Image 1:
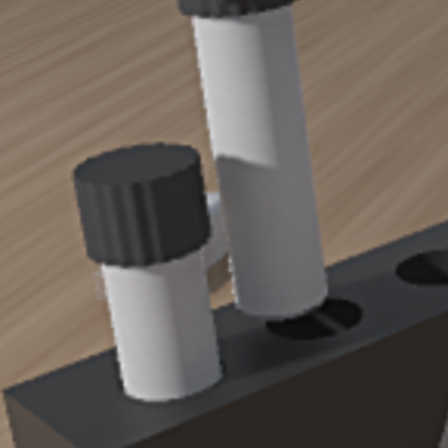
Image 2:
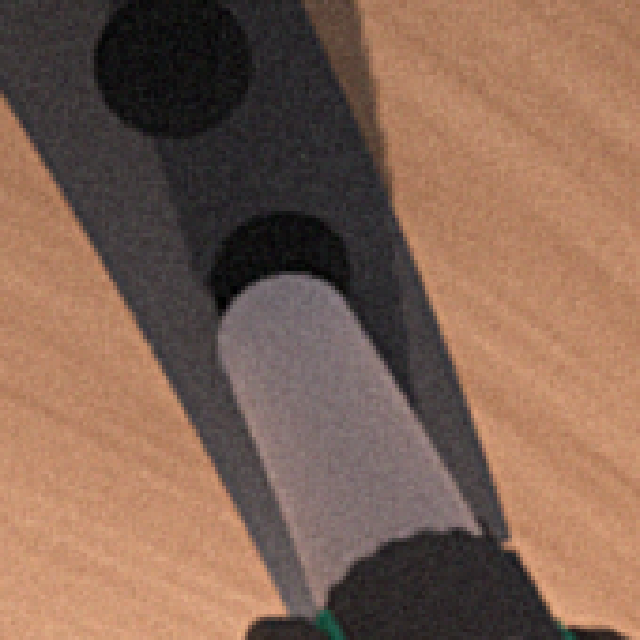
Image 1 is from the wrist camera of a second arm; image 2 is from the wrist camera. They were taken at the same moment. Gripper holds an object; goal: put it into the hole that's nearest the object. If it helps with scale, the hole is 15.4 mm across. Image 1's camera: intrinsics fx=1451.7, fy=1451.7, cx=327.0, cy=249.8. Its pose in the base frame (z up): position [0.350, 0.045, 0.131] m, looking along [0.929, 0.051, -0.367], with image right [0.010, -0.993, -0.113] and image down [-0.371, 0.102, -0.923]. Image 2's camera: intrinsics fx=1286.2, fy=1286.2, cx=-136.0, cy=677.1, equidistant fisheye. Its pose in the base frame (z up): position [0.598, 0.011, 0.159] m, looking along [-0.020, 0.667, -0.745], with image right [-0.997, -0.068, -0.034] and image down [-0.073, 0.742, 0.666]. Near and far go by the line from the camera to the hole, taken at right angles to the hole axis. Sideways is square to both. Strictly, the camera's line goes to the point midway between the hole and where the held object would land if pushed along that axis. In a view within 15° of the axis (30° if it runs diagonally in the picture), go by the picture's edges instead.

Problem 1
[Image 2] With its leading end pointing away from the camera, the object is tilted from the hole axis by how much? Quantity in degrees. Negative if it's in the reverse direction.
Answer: 0.0
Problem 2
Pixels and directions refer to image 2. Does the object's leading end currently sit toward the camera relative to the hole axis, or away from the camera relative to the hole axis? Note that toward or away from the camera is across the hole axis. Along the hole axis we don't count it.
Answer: Away
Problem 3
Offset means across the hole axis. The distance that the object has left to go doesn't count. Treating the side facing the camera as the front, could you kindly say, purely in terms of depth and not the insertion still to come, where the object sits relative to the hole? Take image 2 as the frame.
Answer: Behind it
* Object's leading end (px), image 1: [282, 302]
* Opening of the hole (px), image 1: [314, 318]
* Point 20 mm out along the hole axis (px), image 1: [299, 197]
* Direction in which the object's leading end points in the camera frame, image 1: [0.11, 0.92, 0.37]
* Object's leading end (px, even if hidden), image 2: [283, 333]
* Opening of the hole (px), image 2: [281, 278]
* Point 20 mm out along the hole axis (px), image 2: [333, 370]
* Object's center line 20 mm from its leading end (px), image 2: [335, 433]
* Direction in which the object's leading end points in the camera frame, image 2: [0.04, -0.67, 0.74]
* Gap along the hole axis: 3 mm
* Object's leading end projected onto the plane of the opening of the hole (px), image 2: [276, 318]
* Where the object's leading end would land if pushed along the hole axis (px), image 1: [285, 322]
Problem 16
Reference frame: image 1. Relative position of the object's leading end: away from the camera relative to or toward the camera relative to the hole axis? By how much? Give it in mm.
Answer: 0 mm
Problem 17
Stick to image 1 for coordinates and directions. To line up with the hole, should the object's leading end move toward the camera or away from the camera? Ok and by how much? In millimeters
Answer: 0 mm
